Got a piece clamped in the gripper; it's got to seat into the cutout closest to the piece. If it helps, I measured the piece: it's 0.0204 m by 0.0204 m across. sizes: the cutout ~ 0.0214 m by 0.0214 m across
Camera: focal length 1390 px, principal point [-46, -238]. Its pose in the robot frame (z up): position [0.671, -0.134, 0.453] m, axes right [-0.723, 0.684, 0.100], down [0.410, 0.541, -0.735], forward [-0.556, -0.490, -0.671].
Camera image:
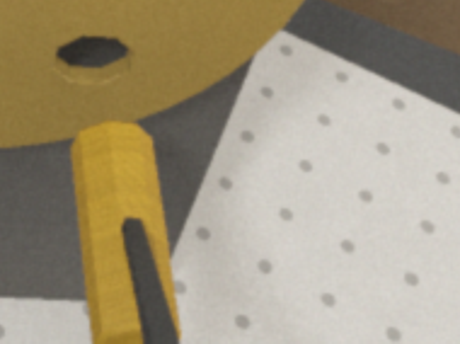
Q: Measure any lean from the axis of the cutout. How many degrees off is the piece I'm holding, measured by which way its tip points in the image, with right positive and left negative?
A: -2°
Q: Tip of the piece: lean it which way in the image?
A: Right
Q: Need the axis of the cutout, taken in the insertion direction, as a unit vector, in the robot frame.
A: [-0.68, -0.73, 0.00]
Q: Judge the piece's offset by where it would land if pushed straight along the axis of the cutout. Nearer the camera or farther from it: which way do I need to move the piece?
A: Nearer the camera.
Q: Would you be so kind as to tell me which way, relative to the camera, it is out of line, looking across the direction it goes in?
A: Away from the camera
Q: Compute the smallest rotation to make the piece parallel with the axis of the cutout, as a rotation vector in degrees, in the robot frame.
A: [1, -1, -2]
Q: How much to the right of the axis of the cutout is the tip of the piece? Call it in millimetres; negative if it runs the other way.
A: 2.7
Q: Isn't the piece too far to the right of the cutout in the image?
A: Yes
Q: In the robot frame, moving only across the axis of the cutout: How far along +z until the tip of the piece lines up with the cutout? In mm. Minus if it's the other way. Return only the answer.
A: 5.5
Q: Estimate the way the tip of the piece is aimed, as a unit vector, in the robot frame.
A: [-0.66, -0.75, 0.03]
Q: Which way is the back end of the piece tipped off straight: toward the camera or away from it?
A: The back end is tipped away from the camera.
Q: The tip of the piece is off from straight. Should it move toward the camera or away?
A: away
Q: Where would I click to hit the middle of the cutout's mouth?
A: [93, 60]
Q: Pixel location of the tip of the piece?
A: [110, 139]
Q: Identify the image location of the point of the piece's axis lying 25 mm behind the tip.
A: [121, 224]
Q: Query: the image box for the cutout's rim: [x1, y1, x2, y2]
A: [53, 36, 132, 83]
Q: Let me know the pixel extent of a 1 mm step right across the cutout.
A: 3.6
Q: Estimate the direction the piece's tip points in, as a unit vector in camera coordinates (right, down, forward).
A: [-0.04, -0.69, 0.72]
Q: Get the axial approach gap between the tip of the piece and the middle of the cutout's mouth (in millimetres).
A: 21.6
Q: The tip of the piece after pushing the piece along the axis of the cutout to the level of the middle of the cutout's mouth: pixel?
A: [103, 72]
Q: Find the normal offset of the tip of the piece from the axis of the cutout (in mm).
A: 6.8
